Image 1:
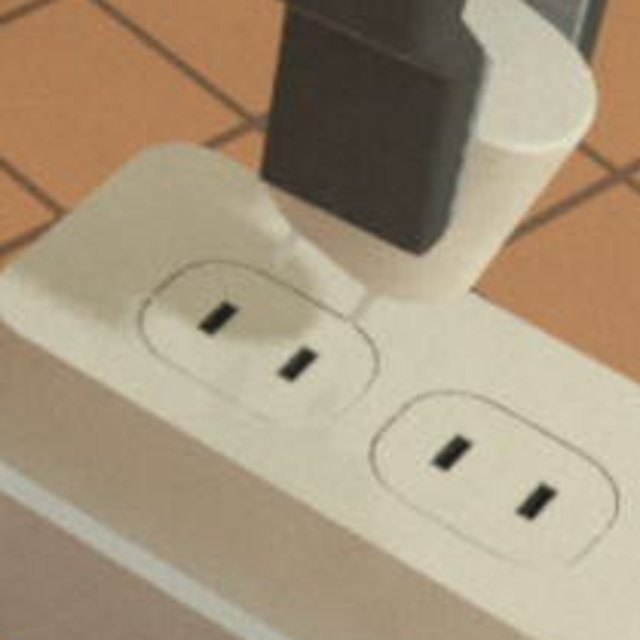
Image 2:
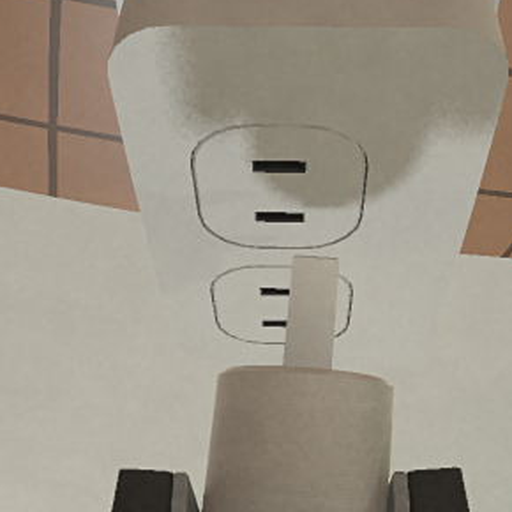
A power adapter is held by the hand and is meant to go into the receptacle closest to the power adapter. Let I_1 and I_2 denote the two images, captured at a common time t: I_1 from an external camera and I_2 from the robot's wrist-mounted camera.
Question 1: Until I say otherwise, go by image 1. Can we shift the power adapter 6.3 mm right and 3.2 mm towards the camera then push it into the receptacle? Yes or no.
No. That move goes the wrong way. Swing the power adapter's rear end 12.0° left and 9.4° away from the camera, pivoting on its tip. Shift the power adapter 6.3 mm left and 3.2 mm towards the camera. Then guide it straight in.
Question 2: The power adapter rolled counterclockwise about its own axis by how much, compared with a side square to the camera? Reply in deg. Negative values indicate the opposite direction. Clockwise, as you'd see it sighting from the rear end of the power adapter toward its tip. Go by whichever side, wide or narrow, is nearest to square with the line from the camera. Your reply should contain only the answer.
-7.8
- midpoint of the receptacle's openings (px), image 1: (257, 341)
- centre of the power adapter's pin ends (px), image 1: (323, 282)
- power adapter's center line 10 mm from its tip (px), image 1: (352, 240)
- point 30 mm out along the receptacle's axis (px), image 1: (302, 174)
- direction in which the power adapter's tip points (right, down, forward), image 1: [-0.24, 0.57, 0.78]
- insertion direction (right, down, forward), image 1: [-0.09, 0.75, 0.65]
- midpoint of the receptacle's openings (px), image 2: (279, 193)
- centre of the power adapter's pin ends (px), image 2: (315, 269)
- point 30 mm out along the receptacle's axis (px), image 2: (274, 382)
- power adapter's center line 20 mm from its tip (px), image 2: (304, 406)
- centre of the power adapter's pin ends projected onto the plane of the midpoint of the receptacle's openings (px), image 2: (315, 211)
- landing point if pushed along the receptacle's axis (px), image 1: (307, 338)
